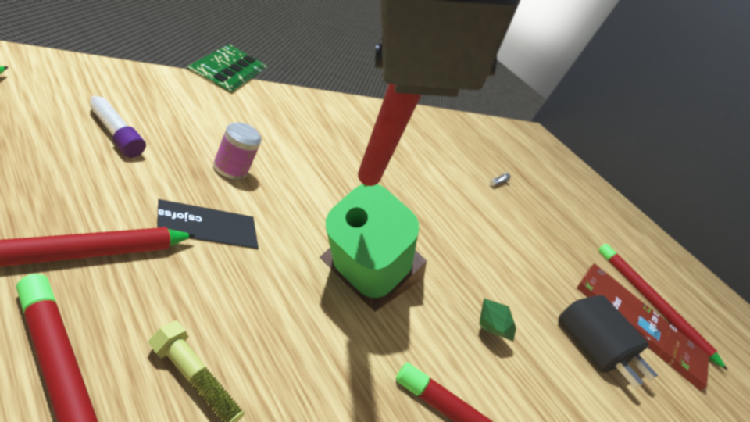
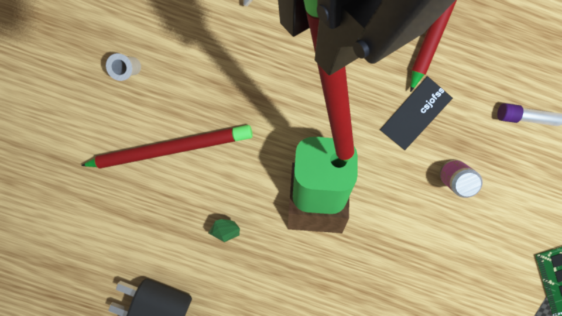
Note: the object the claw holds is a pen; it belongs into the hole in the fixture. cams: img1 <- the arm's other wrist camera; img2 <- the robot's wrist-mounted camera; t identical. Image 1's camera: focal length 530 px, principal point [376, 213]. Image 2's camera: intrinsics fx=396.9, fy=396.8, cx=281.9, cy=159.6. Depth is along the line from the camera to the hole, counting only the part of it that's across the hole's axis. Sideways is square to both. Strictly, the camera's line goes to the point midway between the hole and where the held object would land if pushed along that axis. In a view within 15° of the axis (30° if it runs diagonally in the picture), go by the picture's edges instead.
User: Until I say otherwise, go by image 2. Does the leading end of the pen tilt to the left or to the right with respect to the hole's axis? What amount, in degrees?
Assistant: right, 11 degrees
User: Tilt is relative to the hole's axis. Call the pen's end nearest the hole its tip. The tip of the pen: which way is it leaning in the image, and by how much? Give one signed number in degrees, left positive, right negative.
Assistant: -11°
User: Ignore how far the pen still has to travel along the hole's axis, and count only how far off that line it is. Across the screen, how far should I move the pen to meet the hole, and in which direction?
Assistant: 5 mm to the left
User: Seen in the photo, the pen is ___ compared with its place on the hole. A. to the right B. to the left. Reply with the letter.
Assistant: A
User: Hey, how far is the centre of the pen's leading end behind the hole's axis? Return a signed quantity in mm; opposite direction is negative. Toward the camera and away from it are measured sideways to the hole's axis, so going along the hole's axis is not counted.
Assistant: -7
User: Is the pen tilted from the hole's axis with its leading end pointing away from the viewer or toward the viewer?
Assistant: away
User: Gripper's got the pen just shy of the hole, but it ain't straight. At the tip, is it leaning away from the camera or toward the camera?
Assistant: Away
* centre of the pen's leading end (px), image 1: [365, 185]
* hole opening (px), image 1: [356, 217]
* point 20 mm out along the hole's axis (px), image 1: [355, 198]
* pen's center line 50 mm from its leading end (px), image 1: [384, 138]
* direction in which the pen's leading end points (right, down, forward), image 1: [-0.16, 0.29, 0.94]
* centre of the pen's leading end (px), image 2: [346, 161]
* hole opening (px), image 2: [338, 160]
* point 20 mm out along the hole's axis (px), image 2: [343, 145]
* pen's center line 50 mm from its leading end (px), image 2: [339, 118]
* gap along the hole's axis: 17 mm
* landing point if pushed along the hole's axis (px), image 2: [342, 172]
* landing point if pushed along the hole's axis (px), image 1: [365, 202]
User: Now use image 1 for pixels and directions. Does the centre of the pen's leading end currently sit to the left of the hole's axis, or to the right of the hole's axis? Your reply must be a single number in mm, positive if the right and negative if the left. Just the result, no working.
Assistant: 5
